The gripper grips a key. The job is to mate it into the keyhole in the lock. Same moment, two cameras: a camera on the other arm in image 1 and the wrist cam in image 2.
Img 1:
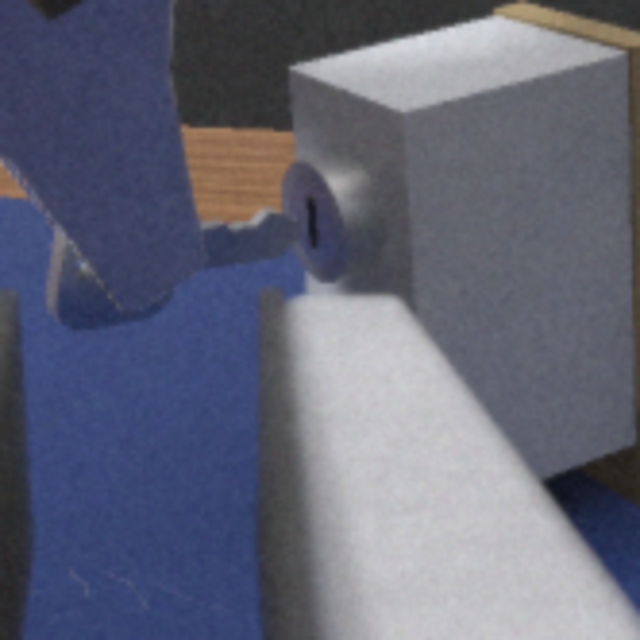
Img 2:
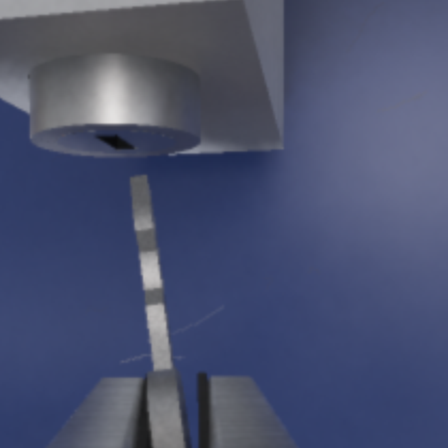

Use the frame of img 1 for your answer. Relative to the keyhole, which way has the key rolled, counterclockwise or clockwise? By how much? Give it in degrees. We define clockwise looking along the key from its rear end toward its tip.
10° clockwise

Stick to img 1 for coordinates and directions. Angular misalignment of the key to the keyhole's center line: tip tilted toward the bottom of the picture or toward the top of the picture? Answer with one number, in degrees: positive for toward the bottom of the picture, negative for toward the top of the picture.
6

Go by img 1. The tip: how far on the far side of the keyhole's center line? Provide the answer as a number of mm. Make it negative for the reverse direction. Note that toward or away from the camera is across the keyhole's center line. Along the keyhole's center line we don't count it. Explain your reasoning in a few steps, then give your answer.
Img 1: tip at x=296, y=229, keyhole at x=312, y=222
Img 2: tip at x=139, y=179, keyhole at x=116, y=142
Let g be the gap along the axis, d the offset away from img 1's camera, and s the offset downward in img 1
s ≈ 0.3 mm
In img 1 it looks 2.6 mm out along the axis: 0.89 g + 0.45 d = 2.6
In img 2 it looks 2.5 mm across the axis (right is positive): -0.75 d + 0.66 s = 2.5
Solving: g = 4.5 mm, d = -3.1 mm
Final answer: -3.1

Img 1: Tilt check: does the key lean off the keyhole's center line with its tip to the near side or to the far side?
Far side
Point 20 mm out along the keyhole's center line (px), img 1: x=198, y=255
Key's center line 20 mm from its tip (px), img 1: x=191, y=244
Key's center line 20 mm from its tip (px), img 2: x=162, y=351
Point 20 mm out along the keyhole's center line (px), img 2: x=120, y=313
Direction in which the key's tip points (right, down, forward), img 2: [-0.14, -0.98, 0.14]
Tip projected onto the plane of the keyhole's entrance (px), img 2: x=138, y=139
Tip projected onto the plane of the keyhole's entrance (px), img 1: x=321, y=222

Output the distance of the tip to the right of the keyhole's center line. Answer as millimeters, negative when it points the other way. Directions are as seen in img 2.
2.5

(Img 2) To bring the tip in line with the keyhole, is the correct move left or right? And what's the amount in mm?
2.5 mm left
